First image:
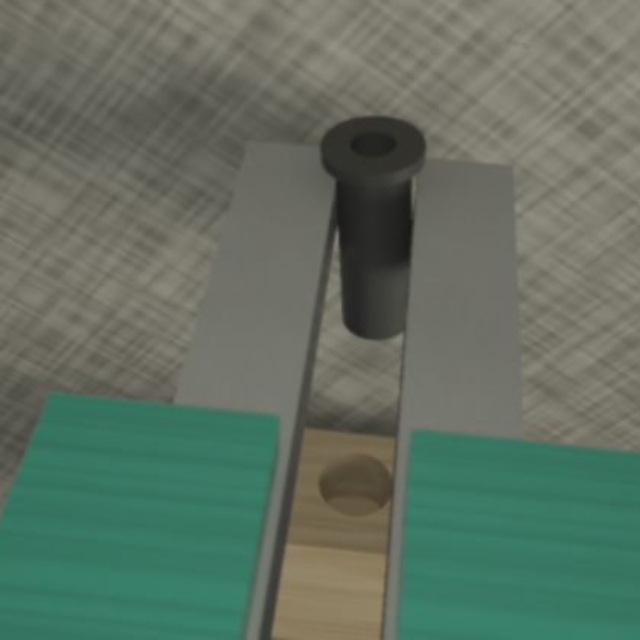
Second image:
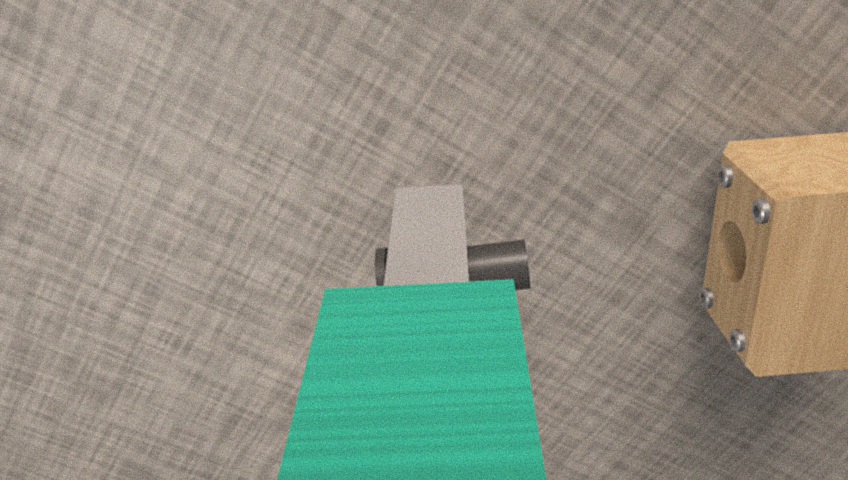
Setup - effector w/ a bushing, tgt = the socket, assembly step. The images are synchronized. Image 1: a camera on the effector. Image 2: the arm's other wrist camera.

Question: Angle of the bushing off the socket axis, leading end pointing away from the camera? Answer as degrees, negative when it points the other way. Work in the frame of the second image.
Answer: -6.6

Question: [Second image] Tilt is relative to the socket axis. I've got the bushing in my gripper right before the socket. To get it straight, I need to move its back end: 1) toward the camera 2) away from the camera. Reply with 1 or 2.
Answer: 1

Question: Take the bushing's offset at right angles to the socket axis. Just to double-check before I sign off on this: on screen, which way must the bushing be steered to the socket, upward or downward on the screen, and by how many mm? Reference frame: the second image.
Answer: Downward, 0.9 mm

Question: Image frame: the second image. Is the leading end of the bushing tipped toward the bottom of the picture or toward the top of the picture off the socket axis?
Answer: Up

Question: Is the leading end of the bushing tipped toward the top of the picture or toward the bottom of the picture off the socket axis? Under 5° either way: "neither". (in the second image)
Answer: neither

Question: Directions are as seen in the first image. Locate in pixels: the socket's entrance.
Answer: [355, 483]

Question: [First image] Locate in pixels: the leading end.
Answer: [376, 316]

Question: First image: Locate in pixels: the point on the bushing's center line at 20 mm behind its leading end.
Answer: [374, 210]

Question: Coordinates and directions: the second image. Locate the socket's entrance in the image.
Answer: [731, 251]

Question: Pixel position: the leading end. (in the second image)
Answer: [527, 264]

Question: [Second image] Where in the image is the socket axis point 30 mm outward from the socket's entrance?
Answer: [591, 263]

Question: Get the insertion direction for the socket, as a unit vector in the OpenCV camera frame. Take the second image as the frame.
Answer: [1.00, -0.08, 0.02]

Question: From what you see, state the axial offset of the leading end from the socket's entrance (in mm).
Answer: 43.5

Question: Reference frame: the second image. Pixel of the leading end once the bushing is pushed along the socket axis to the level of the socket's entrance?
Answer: [731, 247]

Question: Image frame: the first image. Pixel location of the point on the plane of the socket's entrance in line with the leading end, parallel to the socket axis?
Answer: [360, 481]
